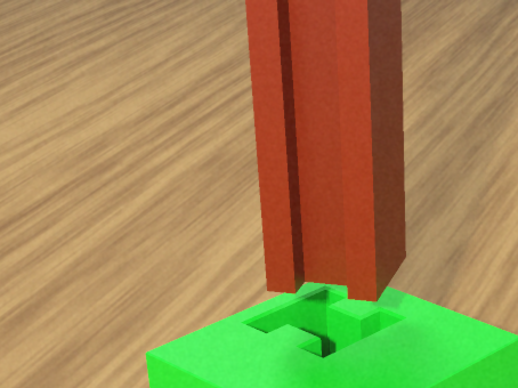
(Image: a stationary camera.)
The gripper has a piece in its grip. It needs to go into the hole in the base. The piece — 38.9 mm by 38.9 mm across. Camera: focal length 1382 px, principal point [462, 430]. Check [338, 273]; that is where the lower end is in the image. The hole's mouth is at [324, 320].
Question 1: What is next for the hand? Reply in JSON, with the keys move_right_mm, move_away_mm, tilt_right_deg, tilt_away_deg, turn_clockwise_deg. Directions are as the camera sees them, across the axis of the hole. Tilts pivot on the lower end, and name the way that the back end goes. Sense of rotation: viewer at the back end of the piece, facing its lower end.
{"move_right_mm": -5.8, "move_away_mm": 6.0, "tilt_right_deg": 0, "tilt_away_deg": 0, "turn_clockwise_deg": 28}
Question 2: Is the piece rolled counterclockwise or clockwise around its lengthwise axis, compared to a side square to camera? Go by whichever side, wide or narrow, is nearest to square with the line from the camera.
Clockwise
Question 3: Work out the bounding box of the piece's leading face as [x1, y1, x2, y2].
[269, 248, 404, 300]
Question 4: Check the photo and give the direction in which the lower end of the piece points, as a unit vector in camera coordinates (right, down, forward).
[0.00, 0.86, 0.51]
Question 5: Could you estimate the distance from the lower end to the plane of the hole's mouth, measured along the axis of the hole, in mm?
20.6 mm
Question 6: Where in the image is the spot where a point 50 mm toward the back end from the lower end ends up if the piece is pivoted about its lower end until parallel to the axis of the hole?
[331, 135]
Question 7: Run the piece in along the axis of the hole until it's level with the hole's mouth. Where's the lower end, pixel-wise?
[340, 326]
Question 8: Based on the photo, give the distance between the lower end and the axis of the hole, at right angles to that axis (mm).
8.4 mm
